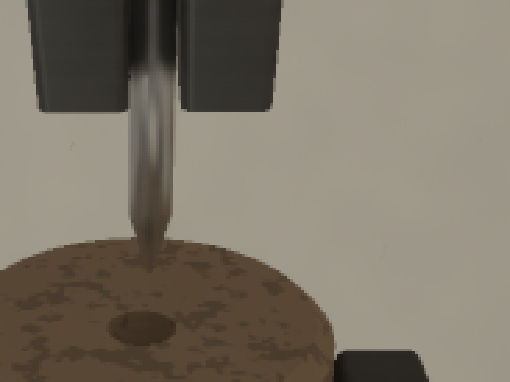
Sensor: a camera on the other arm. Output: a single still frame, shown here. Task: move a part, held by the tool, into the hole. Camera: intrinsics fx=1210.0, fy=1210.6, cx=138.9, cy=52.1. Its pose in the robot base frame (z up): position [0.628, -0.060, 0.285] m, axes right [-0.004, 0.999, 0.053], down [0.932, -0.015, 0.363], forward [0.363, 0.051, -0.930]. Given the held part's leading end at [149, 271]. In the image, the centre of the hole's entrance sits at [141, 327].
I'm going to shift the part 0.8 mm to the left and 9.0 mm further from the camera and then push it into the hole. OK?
Not yet. That move goes the wrong way. Swing the part's back end 2° further from the camera, pivoting on its tip. Shift the part 0.8 mm to the left and 9.0 mm nearer to the camera. Then push it straight in.
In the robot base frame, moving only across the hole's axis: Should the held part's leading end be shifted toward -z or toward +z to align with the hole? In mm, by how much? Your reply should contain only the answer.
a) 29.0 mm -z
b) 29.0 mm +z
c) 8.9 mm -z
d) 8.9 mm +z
d
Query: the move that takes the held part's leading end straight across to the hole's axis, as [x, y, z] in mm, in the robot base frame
[-0.7, -1.3, 8.9]
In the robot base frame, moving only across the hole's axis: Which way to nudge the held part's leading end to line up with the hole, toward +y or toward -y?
-y
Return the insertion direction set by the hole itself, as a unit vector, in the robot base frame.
[1.00, 0.00, 0.08]
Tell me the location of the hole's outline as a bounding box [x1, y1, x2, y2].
[107, 311, 175, 345]
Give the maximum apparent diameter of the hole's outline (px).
68 px
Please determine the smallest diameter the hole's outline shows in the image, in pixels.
35 px
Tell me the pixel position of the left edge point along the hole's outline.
[107, 327]
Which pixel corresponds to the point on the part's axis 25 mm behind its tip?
[152, 40]
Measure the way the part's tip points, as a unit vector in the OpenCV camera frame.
[-0.01, 0.94, 0.33]
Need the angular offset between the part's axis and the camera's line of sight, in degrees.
61°
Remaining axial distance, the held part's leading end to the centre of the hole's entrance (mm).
1.3 mm
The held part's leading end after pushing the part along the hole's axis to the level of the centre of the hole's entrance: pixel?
[149, 283]
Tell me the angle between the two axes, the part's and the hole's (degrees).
2°
